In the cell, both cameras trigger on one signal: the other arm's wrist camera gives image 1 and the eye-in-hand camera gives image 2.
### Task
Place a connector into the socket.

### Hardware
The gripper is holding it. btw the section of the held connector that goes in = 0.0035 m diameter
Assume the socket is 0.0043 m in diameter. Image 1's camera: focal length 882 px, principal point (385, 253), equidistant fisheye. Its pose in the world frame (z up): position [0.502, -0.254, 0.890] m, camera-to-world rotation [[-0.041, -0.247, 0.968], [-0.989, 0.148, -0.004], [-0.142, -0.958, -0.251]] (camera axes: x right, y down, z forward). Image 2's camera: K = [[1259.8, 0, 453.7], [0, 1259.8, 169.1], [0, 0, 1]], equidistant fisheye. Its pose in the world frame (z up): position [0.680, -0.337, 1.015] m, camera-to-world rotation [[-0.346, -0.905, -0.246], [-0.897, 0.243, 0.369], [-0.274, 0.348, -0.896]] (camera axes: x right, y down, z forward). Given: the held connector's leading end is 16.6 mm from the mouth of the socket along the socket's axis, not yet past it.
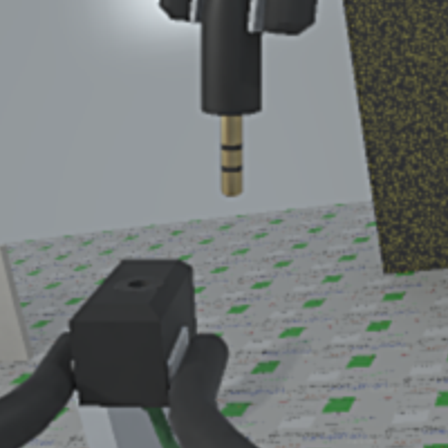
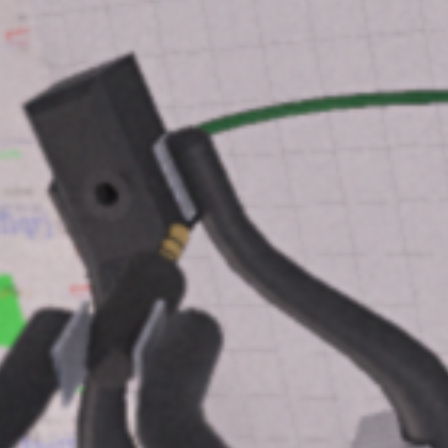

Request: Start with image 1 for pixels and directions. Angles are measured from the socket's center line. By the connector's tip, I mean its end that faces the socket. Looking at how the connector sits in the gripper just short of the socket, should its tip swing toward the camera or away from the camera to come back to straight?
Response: Its tip should swing 7° toward the camera.

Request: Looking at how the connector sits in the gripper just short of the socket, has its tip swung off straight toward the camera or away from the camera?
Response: Its tip has swung 7° away from the camera.

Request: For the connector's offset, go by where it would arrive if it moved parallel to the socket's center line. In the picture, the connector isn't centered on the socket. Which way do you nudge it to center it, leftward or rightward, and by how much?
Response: Leftward, 16.5 mm

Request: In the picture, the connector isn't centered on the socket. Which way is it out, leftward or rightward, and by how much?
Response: Rightward, 16.5 mm

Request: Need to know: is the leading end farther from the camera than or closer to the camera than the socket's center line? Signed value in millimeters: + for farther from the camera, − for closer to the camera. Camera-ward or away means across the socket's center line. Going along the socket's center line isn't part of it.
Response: -9.0

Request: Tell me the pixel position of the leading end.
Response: (232, 194)

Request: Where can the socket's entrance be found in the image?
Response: (139, 284)

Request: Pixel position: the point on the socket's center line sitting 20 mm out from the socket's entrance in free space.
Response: (130, 170)

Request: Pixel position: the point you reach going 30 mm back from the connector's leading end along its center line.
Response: (231, 7)

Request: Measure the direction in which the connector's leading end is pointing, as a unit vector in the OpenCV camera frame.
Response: [-0.05, 0.93, 0.37]

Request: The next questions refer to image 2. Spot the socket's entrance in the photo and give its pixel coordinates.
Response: (106, 194)

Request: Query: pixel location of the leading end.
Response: (179, 233)

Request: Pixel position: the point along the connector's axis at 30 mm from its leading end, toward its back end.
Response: (121, 344)

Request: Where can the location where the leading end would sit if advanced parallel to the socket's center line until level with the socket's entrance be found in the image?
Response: (214, 194)

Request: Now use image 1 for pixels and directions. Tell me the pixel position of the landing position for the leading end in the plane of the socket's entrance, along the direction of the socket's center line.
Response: (236, 293)

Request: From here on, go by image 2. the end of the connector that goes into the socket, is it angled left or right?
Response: left

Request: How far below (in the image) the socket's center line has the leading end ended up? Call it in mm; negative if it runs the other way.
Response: -1.1

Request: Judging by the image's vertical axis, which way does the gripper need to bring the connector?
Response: Down
